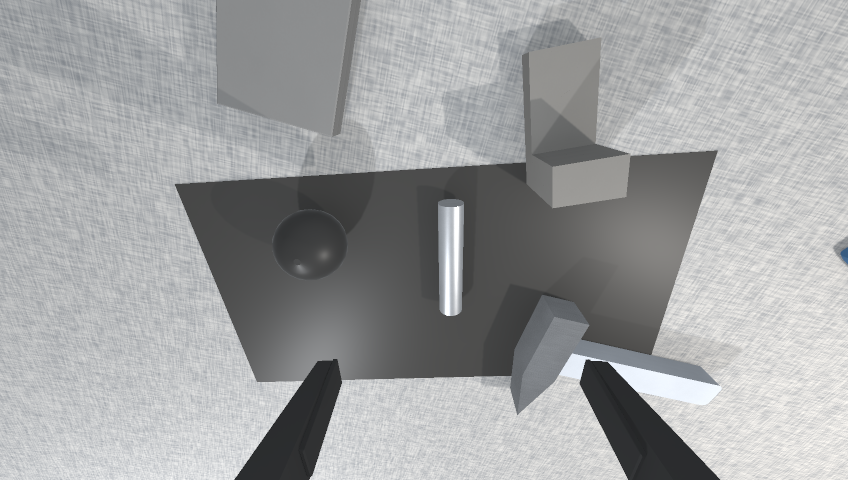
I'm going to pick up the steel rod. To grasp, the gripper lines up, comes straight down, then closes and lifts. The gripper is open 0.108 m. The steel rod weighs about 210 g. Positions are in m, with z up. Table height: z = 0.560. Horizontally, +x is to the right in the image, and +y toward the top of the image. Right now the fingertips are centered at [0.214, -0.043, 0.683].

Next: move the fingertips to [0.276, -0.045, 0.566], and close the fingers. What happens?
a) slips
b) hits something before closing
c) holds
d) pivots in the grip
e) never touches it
b

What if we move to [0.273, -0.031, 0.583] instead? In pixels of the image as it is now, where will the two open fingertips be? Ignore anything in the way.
[455, 249] and [607, 247]

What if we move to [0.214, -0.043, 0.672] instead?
[346, 352] and [571, 352]
